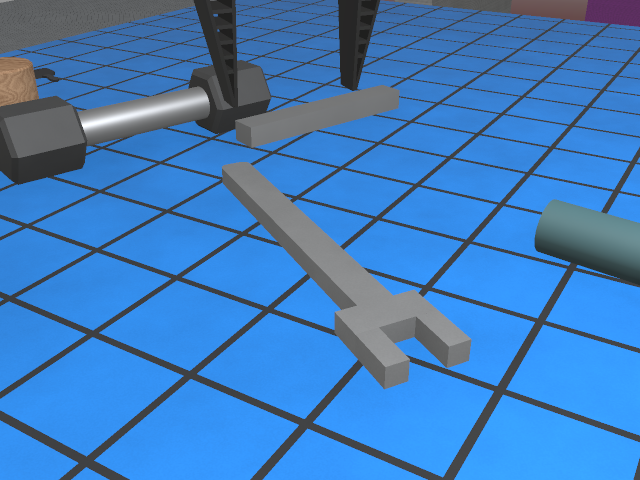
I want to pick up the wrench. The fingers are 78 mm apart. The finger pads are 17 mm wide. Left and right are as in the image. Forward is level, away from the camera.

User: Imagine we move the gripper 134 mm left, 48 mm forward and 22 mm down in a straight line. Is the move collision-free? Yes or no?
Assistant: No
